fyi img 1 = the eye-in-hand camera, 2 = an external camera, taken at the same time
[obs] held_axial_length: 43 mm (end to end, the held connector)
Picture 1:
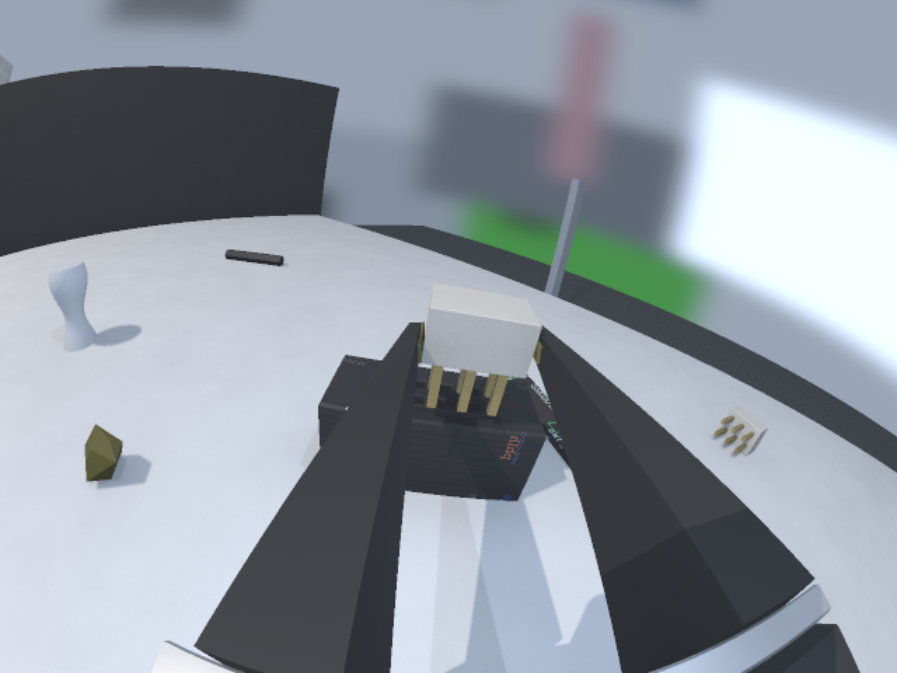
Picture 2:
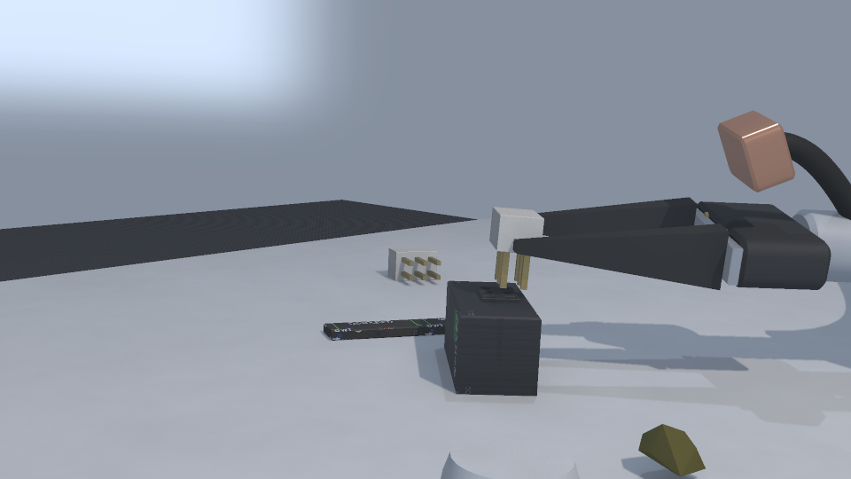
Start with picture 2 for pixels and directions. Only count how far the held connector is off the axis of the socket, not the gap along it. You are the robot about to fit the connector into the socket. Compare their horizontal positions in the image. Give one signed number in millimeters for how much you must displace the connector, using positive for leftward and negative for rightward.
+7.1 mm

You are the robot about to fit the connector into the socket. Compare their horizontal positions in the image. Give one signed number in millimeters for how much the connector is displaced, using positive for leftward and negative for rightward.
-7.1 mm

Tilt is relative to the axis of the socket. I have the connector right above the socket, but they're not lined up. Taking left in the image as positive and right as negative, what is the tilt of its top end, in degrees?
-3°

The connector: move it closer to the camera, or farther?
Closer
